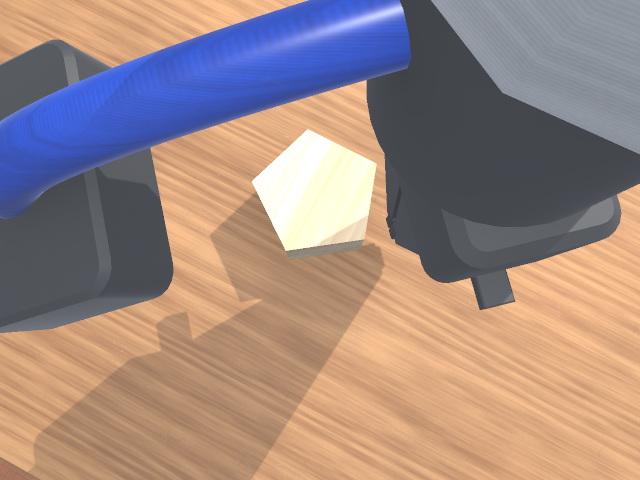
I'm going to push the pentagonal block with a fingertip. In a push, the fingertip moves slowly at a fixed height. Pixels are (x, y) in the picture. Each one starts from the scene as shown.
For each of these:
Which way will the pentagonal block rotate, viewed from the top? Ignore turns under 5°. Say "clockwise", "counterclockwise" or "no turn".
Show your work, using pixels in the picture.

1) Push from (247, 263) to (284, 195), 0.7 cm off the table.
Center of mass: (317, 200)
Looking along the push, its line passes 1.8 cm left of the center of mass.
Pushing on the left turns it clockwise.
Answer: clockwise

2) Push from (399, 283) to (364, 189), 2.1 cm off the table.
Center of mass: (317, 200)
Looking along the push, its line passes 2.5 cm right of the center of mass.
Pushing on the right turns it counterclockwise.
Answer: counterclockwise

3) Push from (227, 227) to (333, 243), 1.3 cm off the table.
Center of mass: (317, 200)
Looking along the push, its line passes 2.1 cm right of the center of mass.
Pushing on the right turns it counterclockwise.
Answer: counterclockwise

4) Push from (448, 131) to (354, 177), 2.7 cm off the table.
Center of mass: (317, 200)
The line of the push goes through the center of mass.
That leaves almost no lever to turn it.
Answer: no turn

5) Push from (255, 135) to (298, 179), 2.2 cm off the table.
Center of mass: (317, 200)
The line of the push goes through the center of mass.
That leaves almost no lever to turn it.
Answer: no turn
